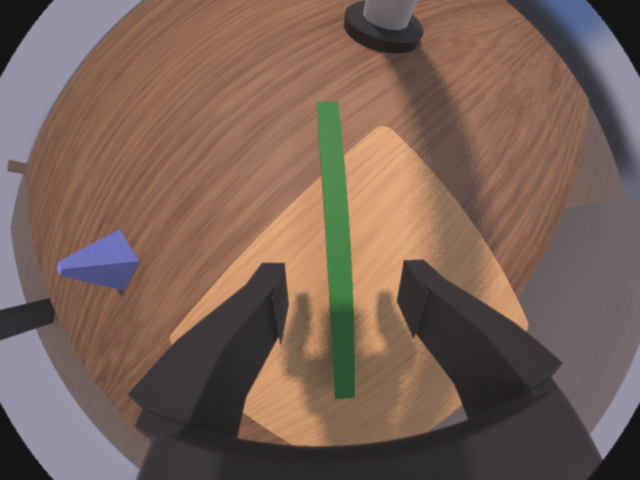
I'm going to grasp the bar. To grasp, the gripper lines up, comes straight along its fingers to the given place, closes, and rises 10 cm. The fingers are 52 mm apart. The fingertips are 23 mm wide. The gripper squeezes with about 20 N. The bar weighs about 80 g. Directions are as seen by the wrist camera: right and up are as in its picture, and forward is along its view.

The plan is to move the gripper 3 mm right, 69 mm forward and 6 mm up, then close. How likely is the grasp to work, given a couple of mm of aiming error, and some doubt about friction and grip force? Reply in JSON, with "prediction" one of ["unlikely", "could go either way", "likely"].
{"prediction": "likely"}

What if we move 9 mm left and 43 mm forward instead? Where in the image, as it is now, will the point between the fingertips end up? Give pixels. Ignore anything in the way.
[324, 270]

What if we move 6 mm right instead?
[357, 283]

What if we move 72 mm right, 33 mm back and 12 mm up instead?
[520, 258]

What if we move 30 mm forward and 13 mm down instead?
[338, 294]

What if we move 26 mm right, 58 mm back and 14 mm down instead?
[465, 374]

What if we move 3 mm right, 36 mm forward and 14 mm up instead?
[343, 249]

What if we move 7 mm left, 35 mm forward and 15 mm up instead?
[326, 248]

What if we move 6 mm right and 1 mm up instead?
[358, 281]
